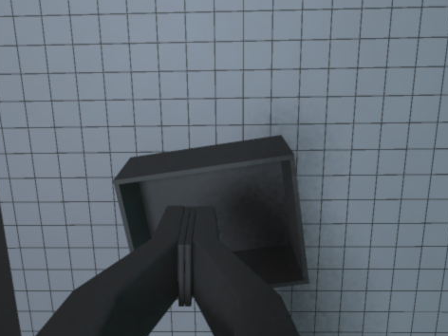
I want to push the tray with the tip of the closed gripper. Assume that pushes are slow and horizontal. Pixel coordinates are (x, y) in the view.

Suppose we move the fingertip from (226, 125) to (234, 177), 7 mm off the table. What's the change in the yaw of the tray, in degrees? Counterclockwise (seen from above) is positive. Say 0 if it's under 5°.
-12
